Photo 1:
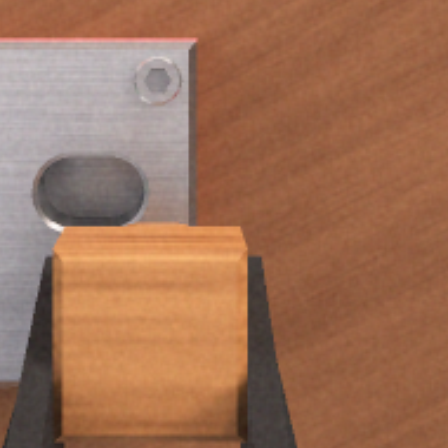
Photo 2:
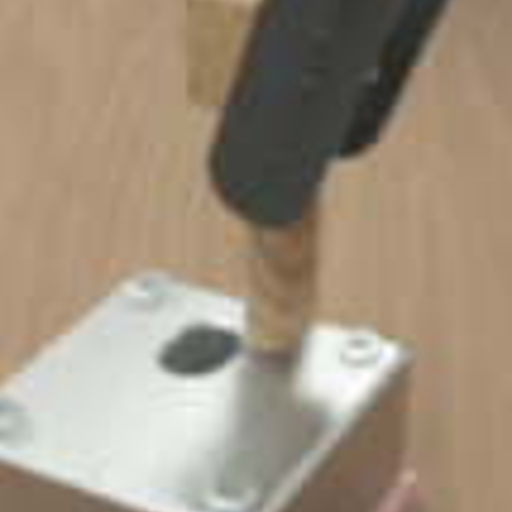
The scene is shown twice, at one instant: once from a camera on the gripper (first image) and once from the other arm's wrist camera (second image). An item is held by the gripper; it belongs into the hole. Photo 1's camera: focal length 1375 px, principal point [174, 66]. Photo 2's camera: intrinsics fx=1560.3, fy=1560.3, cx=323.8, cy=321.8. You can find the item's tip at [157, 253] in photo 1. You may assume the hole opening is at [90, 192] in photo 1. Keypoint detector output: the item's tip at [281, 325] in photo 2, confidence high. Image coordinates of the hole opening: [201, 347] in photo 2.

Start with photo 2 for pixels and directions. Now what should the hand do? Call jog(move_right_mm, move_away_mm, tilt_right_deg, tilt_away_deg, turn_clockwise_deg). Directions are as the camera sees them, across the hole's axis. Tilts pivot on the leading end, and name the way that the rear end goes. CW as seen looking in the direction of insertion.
jog(-11.7, -3.6, -1, 3, 0)

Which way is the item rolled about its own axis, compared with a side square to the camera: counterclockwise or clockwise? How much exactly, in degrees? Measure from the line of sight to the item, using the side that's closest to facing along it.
clockwise, 28.4°
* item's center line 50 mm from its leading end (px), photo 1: [150, 334]
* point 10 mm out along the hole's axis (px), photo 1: [88, 198]
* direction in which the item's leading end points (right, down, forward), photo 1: [0.00, -0.03, 1.00]
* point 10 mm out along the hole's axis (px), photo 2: [199, 289]
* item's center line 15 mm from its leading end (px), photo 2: [281, 240]
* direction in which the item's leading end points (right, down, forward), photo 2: [-0.03, 0.81, 0.59]
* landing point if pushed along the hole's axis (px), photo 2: [281, 332]
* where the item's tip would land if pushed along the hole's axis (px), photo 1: [156, 252]
